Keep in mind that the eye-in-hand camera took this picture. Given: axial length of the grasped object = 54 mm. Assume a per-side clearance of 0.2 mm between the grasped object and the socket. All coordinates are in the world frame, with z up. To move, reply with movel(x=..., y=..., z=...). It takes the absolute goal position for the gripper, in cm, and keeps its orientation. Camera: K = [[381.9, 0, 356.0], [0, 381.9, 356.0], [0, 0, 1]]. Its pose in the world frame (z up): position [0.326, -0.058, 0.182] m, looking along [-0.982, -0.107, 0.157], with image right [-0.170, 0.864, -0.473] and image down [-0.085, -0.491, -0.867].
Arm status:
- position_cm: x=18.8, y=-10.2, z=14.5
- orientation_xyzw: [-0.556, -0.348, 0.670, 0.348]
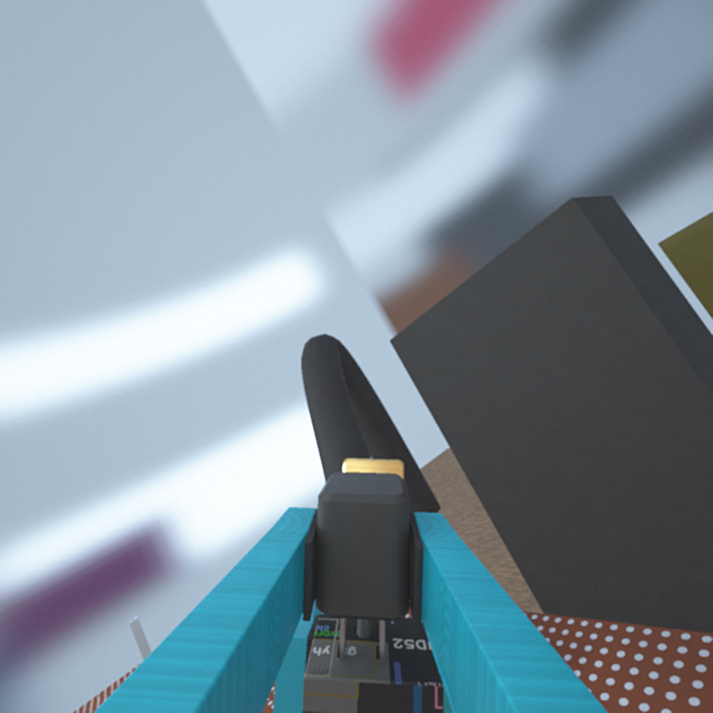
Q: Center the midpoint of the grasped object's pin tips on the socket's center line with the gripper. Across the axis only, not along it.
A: movel(x=18.5, y=-10.3, z=14.6)
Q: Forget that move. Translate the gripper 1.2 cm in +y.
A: movel(x=18.8, y=-9.0, z=14.5)
